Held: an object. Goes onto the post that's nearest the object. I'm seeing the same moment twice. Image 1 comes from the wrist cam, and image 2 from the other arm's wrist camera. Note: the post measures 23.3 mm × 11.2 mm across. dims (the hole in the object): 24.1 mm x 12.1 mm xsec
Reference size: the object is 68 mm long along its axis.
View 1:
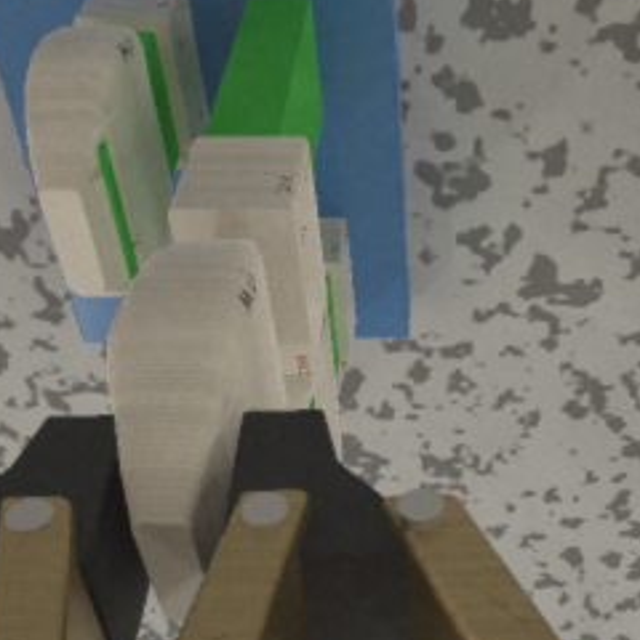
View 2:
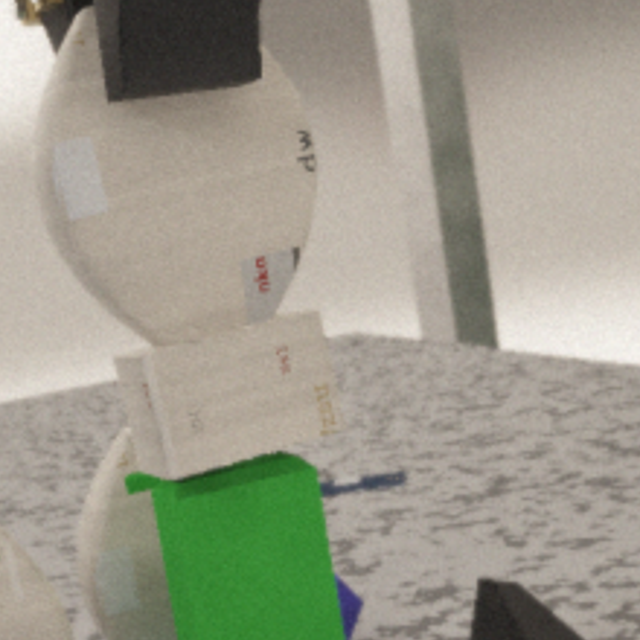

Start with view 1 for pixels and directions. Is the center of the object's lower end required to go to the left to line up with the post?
yes
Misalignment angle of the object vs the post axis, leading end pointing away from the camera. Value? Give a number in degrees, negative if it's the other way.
-3.5
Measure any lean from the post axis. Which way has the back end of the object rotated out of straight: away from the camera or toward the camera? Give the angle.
Away from the camera, 3.5°
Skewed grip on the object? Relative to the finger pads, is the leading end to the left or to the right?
right
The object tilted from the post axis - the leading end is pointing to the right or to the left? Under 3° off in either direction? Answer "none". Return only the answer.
none
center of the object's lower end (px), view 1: [264, 222]
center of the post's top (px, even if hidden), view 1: [249, 221]
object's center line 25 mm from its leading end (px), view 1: [238, 327]
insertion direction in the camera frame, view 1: [0.00, -0.72, 0.70]
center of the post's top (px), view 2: [230, 466]
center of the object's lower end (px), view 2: [242, 451]
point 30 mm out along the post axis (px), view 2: [197, 272]
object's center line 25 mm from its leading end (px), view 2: [203, 290]
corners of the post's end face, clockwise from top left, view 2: [164, 477], [279, 450], [297, 455], [179, 483]
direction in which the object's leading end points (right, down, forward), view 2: [0.23, 0.96, 0.13]
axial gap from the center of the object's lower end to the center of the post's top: 2 mm
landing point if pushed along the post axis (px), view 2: [244, 467]
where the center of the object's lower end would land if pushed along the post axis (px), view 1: [266, 214]
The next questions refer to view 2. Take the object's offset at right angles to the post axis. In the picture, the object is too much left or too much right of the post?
Too much right
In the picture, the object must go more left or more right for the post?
More left
